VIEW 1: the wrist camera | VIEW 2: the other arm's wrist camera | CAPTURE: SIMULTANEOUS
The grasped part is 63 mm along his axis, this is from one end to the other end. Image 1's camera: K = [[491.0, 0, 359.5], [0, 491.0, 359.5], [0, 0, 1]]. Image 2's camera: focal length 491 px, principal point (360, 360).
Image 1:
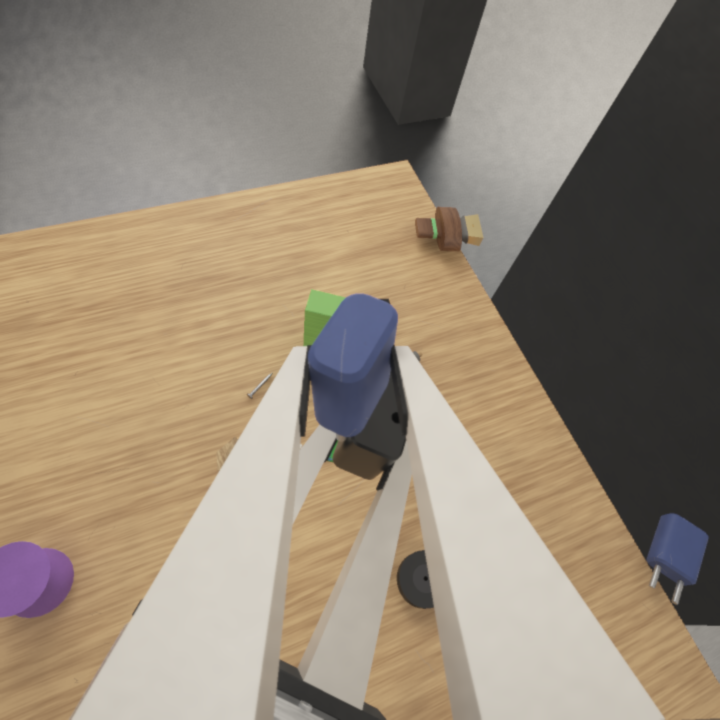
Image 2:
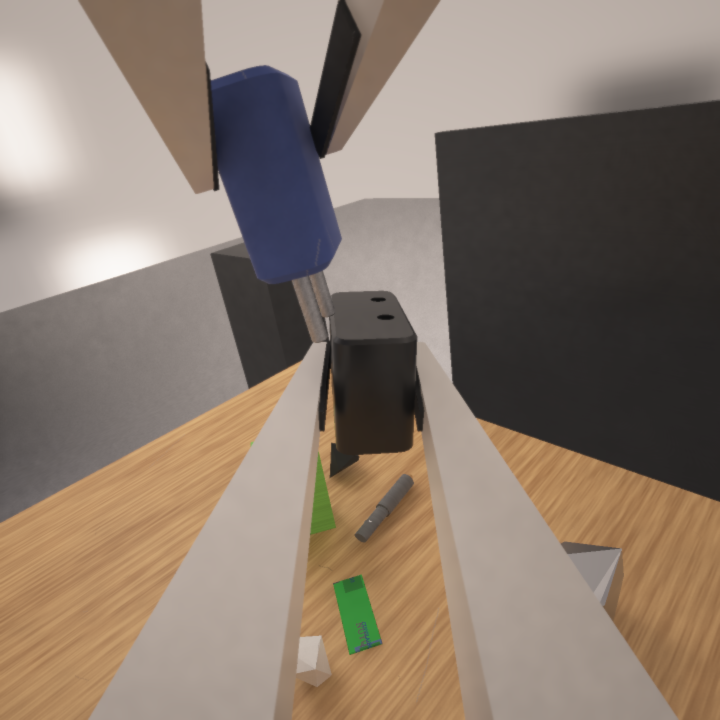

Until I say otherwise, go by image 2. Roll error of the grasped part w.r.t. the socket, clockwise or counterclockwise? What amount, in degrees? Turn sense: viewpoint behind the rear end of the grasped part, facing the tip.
9° clockwise
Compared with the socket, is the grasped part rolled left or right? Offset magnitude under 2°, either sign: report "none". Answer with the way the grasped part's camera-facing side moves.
left
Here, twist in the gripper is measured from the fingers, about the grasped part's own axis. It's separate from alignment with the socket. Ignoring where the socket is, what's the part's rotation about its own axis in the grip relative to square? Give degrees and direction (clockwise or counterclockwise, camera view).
28° clockwise
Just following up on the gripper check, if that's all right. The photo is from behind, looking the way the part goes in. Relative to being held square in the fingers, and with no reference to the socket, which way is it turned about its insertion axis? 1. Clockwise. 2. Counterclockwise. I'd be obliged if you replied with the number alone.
1
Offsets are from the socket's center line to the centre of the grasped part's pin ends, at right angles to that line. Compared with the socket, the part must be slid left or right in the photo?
Right
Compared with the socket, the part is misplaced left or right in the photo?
Left
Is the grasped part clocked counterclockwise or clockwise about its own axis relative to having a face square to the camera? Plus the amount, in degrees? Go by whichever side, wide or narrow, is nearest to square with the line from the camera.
14° clockwise
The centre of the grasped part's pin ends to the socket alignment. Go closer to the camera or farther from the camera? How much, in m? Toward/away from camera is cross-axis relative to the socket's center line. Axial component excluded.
0.0200 m farther
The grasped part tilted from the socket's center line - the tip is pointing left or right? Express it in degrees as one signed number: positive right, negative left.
14
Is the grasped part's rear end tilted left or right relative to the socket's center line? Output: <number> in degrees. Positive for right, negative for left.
-14
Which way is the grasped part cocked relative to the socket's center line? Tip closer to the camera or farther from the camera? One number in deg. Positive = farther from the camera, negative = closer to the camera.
1
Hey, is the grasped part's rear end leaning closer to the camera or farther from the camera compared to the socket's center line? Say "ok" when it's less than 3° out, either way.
ok
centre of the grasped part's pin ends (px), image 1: (351, 418)
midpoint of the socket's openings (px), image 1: (402, 399)
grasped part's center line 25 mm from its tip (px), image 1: (352, 390)
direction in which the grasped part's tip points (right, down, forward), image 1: [-0.03, 0.53, 0.85]
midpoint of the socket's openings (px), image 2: (381, 307)
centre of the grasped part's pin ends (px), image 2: (325, 326)
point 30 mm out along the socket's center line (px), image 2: (382, 211)
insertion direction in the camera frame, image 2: [0.01, 0.92, 0.40]
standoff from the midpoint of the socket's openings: 0.0009 m
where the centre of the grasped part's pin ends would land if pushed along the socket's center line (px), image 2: (325, 329)
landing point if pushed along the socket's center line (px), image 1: (351, 419)
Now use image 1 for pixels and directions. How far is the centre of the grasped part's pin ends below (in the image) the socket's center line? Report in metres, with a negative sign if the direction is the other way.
0.0117
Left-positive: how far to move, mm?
-23.6 mm
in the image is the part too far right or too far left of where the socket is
too far left
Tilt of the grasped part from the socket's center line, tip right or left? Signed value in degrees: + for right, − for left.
14
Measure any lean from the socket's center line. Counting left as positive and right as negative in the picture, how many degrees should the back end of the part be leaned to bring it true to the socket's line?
-14°
